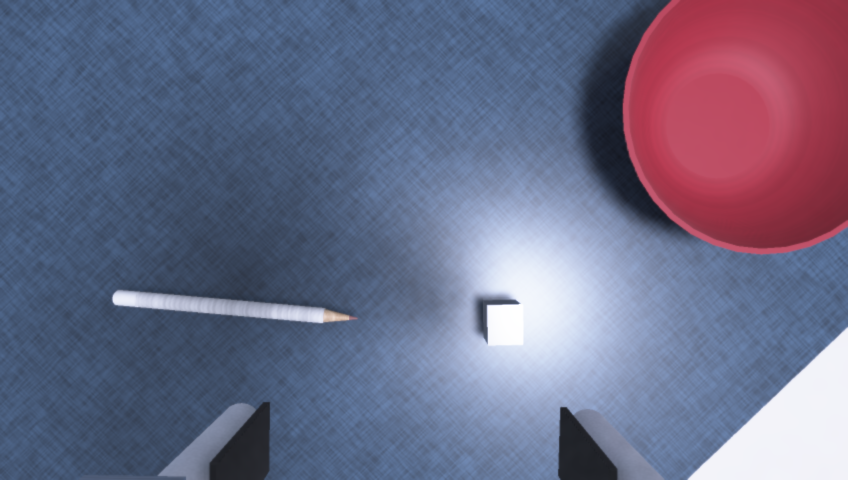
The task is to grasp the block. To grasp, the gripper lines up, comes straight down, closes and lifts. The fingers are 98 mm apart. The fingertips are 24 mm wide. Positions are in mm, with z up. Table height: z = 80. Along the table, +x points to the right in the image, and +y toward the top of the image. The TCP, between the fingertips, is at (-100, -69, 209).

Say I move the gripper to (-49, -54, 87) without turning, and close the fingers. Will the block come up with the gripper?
Yes

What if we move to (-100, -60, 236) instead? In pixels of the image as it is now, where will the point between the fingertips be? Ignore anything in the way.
(414, 452)

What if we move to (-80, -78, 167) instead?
(463, 412)
